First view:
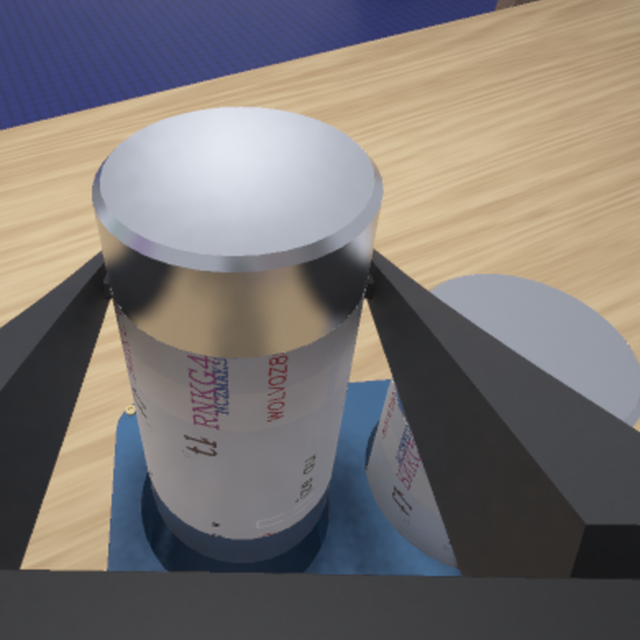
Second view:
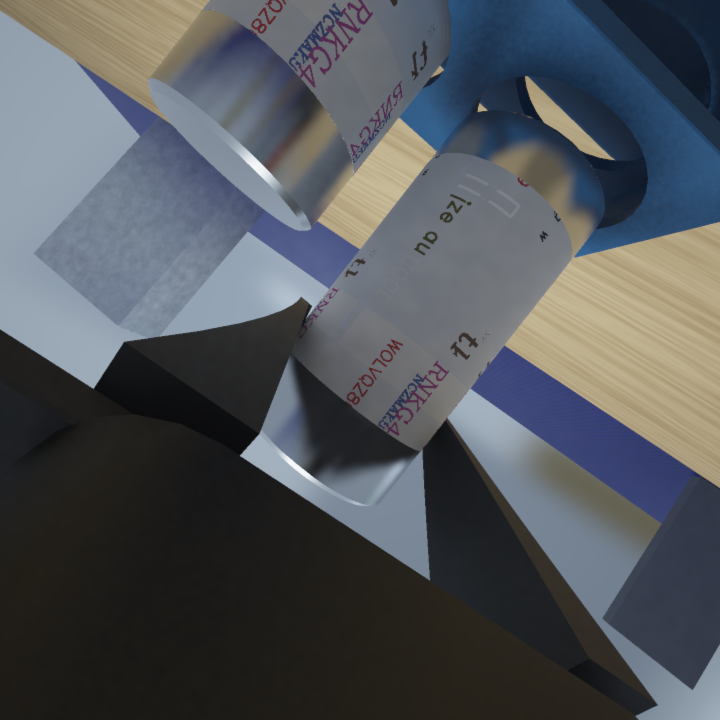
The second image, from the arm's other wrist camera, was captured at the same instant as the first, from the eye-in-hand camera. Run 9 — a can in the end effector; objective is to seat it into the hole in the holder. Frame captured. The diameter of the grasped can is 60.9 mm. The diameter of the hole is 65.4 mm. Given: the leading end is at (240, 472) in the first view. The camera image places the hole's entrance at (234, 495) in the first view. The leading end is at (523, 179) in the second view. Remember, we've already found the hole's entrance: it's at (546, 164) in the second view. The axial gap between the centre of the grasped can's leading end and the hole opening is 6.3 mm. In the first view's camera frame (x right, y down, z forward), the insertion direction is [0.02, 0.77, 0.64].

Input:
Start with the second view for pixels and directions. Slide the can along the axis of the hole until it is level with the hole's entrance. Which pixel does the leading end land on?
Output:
(533, 165)
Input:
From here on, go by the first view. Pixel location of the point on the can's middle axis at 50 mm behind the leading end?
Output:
(238, 383)
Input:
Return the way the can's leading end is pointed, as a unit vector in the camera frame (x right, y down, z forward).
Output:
[0.03, 0.77, 0.64]
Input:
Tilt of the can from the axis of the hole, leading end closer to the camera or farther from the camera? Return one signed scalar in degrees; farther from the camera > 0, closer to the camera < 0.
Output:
0
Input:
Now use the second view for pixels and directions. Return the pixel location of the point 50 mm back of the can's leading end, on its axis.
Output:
(437, 288)
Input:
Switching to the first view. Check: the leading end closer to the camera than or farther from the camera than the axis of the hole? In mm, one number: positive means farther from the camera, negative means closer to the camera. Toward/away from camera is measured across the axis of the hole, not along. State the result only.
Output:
5.2
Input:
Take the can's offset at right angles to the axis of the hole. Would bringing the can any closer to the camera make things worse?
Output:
No
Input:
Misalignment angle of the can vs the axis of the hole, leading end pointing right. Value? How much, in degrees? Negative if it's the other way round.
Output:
0
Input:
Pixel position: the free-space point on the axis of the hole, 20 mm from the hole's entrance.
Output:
(234, 465)
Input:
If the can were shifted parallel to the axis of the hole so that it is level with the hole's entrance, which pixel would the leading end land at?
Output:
(239, 481)
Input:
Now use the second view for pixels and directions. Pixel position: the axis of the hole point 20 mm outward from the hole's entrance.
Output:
(510, 209)
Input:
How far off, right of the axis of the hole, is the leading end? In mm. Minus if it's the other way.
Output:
-3.2
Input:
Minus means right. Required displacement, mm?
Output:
-3.2 mm
